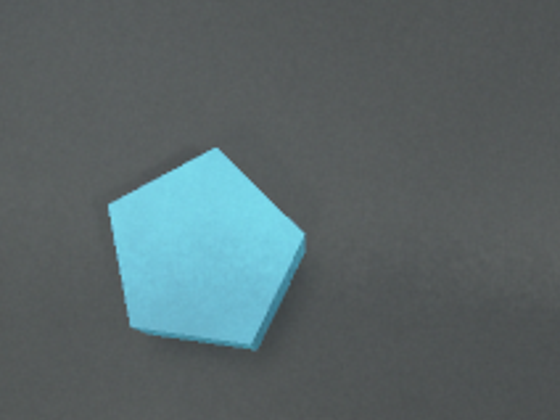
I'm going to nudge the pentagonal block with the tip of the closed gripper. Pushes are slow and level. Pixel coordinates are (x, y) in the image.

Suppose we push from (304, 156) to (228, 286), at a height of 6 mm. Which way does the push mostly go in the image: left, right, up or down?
down

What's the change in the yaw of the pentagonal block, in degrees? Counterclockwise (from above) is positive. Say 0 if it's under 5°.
-37
